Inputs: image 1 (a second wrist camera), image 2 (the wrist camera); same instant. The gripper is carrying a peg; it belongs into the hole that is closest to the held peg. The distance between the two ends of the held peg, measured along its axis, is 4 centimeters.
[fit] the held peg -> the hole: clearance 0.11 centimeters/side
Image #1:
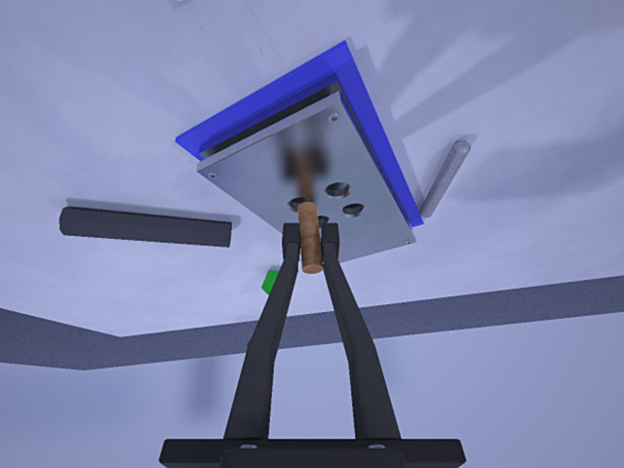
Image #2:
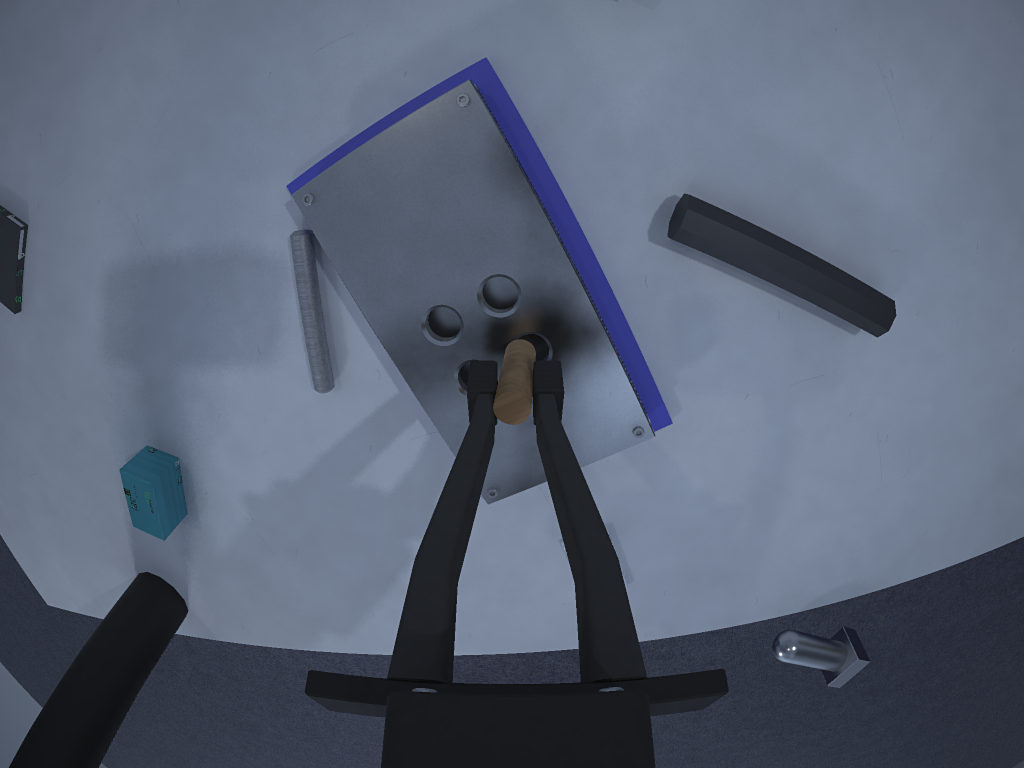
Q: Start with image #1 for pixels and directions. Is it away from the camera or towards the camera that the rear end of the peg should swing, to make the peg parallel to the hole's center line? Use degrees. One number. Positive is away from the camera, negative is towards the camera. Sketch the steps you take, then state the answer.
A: If it were straight, the peg would be seen about 56° from end-on
It's seen about 53° from end-on
Its rear end leans 56 - 53 = 3° towards the camera, so its tip points away from the camera
Answer: +3
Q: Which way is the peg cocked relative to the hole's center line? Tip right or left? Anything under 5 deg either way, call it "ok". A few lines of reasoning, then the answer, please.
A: Tip at (307,207)
30 mm back along its center line: (311,252)
If it were straight, that would be at (311,253)
The difference has a component of 0.2 px right
At about 1.85 px/mm, that's 0.2 / 1.85 = 0.1 mm
Its rear end leans asin(0.1 / 30) = 0° that way
Answer: ok
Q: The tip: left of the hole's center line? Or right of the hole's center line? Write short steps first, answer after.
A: Tip at (307,207), hole at (300,205)
Gap along the axis ≈ 2.0 mm
Pushed straight in, it lands at (306,204)
Its miss has a component of 6.3 px right
Scale that way ≈ 1.69 px/mm
Offset = 6.3 / 1.69 = 3.7 mm
Answer: right
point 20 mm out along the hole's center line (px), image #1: (302,234)
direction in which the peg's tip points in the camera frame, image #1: [-0.08, -0.85, 0.52]
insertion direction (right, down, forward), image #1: [-0.07, -0.88, 0.47]
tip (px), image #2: (520,353)
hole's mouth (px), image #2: (530,352)
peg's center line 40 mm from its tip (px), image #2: (512,408)
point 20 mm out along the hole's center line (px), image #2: (528,373)
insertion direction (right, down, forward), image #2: [0.07, -0.41, 0.91]
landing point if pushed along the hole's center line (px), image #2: (520,351)
